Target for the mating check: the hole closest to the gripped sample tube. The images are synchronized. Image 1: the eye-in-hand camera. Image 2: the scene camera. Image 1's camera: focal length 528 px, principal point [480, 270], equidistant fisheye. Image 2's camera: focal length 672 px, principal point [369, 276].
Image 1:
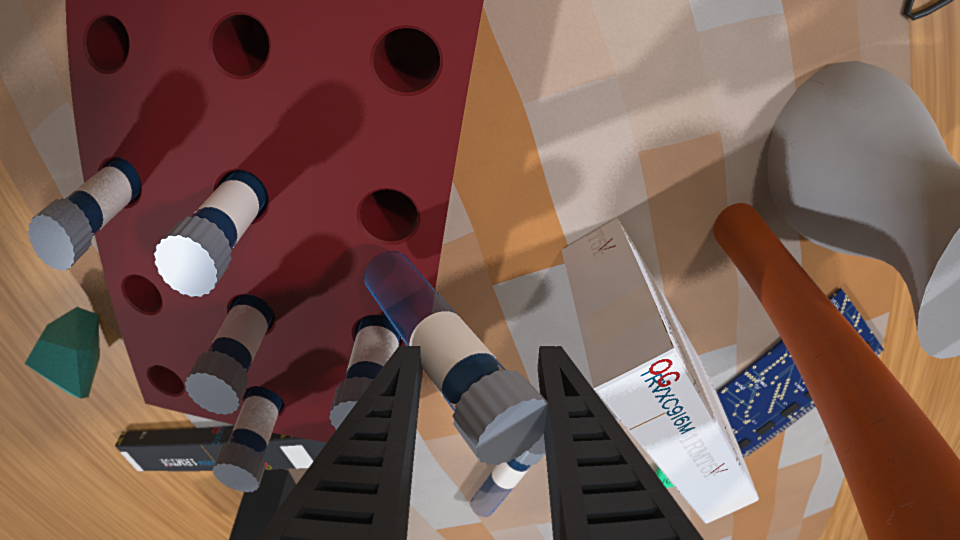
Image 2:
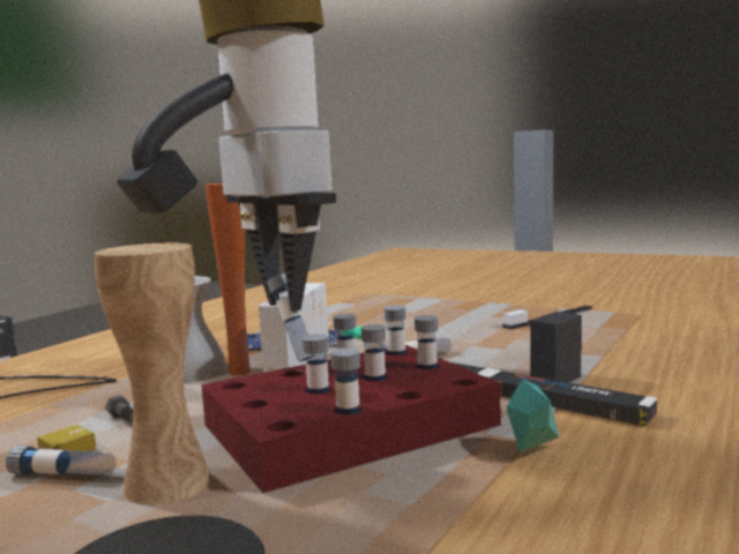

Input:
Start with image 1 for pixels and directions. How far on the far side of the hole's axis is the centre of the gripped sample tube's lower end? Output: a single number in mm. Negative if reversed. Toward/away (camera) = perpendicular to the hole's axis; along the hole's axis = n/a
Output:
10.1
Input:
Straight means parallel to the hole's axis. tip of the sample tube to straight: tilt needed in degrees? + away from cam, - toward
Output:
-11°
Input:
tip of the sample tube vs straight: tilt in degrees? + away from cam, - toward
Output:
+11°
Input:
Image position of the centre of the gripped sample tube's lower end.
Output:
[386, 271]
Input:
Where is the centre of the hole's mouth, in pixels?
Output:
[388, 217]
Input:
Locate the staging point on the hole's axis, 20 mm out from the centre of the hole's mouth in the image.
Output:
[374, 263]
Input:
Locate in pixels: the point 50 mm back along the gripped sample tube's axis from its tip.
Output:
[497, 412]
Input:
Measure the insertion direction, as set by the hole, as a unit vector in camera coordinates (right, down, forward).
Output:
[0.00, -0.55, 0.83]
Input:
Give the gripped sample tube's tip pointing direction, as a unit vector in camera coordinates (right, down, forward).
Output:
[-0.50, -0.47, 0.73]
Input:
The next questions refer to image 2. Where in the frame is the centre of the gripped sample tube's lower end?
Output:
[306, 358]
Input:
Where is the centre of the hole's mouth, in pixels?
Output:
[293, 373]
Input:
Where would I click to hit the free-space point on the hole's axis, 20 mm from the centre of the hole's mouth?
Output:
[291, 342]
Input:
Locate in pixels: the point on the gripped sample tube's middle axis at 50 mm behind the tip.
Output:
[280, 286]
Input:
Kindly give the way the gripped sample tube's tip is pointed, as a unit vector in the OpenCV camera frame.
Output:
[0.36, 0.90, -0.23]
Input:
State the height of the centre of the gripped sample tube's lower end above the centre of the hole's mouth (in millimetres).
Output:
7.2 mm
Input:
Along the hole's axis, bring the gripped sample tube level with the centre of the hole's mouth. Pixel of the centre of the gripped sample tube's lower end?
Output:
[307, 369]
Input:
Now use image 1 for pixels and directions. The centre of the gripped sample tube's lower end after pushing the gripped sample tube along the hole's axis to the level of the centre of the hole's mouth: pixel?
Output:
[390, 255]
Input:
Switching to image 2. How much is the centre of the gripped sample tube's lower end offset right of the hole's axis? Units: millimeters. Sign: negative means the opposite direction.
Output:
9.2
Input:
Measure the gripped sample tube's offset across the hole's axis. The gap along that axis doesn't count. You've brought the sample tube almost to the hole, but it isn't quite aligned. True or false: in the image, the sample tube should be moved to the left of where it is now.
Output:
True
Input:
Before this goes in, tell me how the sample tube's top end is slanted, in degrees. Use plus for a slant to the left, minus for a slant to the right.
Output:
+16°
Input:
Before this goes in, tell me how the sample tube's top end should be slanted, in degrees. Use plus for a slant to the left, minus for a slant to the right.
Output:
-16°
